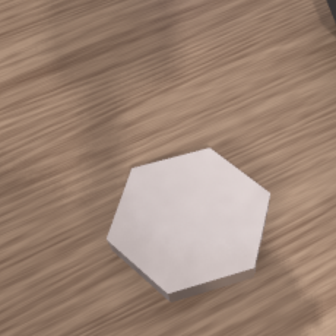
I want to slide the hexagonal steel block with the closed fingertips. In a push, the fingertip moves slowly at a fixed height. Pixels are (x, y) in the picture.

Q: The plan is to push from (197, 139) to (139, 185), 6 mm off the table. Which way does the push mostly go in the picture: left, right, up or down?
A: left

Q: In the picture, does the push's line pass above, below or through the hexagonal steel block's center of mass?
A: Above it

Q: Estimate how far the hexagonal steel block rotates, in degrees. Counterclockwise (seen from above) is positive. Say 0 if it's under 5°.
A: 19
